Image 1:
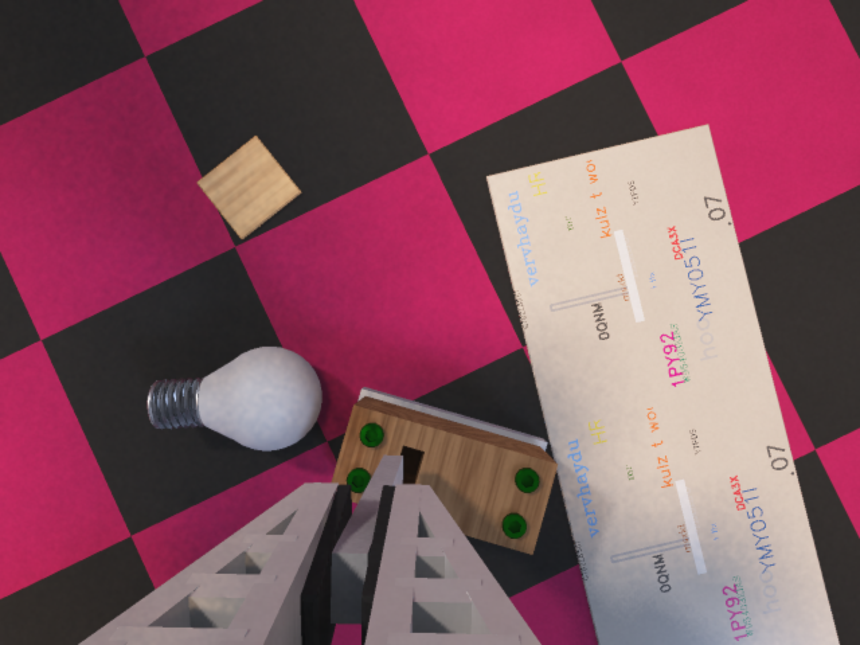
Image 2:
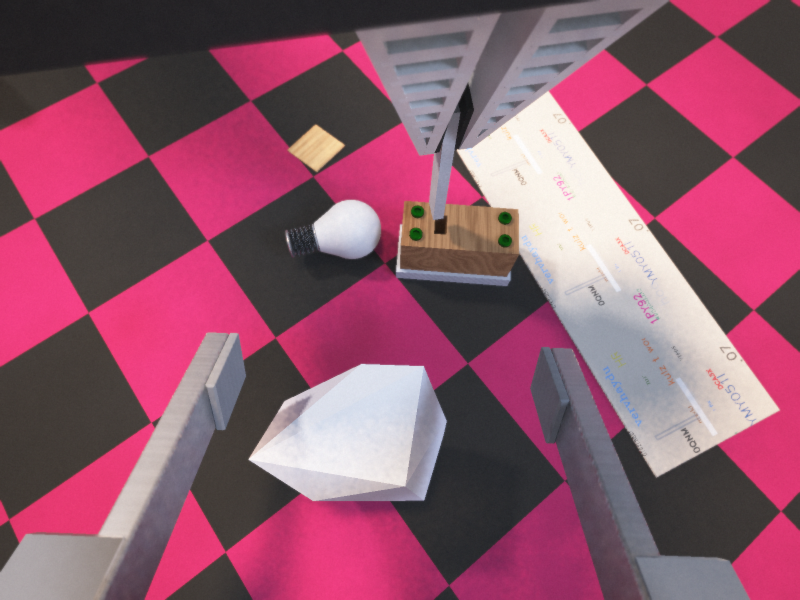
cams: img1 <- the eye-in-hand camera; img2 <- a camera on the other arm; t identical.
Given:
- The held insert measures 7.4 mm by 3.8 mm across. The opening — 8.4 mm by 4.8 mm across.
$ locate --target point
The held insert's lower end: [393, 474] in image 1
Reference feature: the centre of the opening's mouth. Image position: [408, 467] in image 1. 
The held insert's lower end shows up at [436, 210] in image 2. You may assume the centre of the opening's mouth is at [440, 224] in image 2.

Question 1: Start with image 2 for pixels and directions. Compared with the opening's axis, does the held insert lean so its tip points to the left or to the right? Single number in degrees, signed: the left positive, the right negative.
-1

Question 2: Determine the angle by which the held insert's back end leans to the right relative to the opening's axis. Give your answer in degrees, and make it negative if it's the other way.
-1

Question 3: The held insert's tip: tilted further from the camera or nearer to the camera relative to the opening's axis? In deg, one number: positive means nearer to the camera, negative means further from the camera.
0

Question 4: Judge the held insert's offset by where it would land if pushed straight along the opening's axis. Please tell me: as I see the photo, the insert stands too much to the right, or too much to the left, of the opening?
Too much to the left

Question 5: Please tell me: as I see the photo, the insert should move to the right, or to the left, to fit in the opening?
To the right

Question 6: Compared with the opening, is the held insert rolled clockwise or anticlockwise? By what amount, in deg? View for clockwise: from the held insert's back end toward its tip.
anticlockwise, 15 degrees

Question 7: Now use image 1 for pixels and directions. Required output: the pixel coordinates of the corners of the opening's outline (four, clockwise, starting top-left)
[402, 445], [424, 451], [413, 490], [391, 483]

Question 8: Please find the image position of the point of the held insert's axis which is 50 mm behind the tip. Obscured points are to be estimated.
[355, 571]

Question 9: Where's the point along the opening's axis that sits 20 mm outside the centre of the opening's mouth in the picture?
[403, 491]

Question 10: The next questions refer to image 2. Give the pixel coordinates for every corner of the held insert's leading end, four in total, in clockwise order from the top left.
[428, 202], [439, 201], [443, 218], [433, 220]

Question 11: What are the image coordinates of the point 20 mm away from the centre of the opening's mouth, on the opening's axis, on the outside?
[446, 195]

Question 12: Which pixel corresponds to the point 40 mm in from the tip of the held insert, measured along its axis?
[445, 138]

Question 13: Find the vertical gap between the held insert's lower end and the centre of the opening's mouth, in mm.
10 mm

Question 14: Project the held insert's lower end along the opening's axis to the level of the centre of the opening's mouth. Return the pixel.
[433, 224]

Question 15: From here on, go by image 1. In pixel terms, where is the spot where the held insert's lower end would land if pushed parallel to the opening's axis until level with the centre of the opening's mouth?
[396, 464]

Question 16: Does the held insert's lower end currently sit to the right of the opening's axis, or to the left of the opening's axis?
left

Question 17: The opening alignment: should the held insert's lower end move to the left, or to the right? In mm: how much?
right, 3 mm

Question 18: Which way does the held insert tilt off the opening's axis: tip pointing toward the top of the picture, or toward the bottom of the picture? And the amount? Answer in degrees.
0 degrees
